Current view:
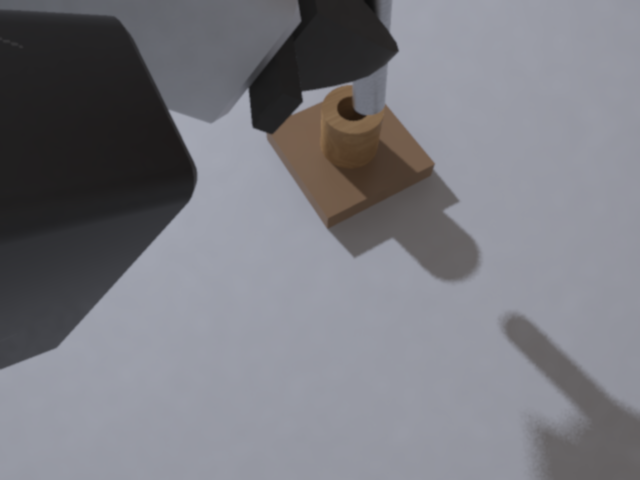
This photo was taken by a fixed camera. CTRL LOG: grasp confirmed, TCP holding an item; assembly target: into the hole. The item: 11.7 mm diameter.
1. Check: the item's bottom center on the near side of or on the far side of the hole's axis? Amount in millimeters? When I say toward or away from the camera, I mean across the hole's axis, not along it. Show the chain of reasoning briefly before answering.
Bottom at (368, 102), hole at (352, 108)
Gap along the axis ≈ 14.1 mm
Pushed straight in, it lands at (365, 128)
Its miss has a component of 18.4 px to the near side
Scale that way ≈ 2.03 px/mm
Offset = 18.4 / 2.03 = 9.1 mm
Answer: near side, 9.1 mm
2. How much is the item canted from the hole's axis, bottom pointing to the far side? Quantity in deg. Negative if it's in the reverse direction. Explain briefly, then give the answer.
Bottom at (368, 102)
30 mm back along its center line: (371, 31)
If it were straight, that would be at (378, 35)
The difference has a component of 3.1 px to the far side
At about 2.31 px/mm, that's 3.1 / 2.31 = 1.3 mm
Its rear end leans asin(1.3 / 30) = 2° that way, so its bottom points to the near side
Answer: -2
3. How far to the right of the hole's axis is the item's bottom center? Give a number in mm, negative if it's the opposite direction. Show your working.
Bottom at (368, 102), hole at (352, 108)
Gap along the axis ≈ 14.1 mm
Pushed straight in, it lands at (365, 128)
Its miss has a component of 14.5 px right
Scale that way ≈ 2.6 px/mm
Offset = 14.5 / 2.6 = 5.6 mm
Answer: 5.6
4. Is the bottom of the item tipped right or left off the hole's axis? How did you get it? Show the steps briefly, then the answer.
Bottom at (368, 102)
30 mm back along its center line: (371, 31)
If it were straight, that would be at (378, 35)
The difference has a component of 8.0 px left
At about 3.28 px/mm, that's 8.0 / 3.28 = 2.4 mm
Its rear end leans asin(2.4 / 30) = 5° that way, so its bottom points right
Answer: right
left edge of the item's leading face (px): (352, 102)
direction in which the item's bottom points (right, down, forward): [0.05, 0.50, 0.86]
